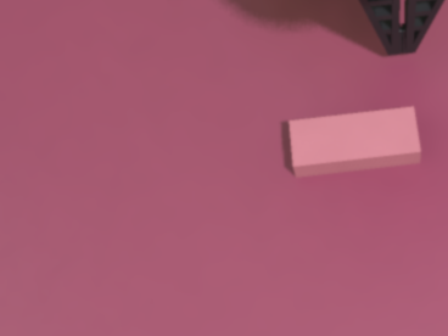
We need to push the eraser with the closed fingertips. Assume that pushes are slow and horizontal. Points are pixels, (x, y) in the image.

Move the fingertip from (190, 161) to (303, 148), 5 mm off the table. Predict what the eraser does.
It slides along with almost no turn.
